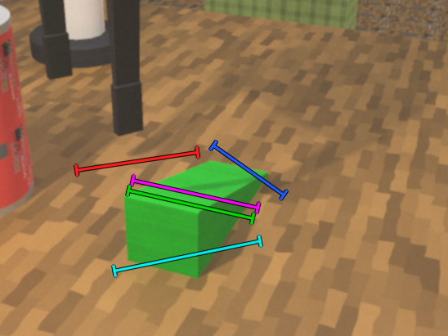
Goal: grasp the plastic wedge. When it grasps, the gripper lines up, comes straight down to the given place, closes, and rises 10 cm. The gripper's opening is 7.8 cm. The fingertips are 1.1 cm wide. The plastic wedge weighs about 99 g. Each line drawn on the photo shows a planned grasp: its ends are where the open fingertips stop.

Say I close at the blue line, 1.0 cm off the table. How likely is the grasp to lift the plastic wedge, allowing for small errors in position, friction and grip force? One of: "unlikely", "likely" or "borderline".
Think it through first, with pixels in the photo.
Open fingertips: (213, 145) and (283, 194)
Way in: clear.
The fingers overlap it by 0.2 cm from their tips.
They meet a corner or a slope.
That's too steep for friction to hold.
Answer: unlikely
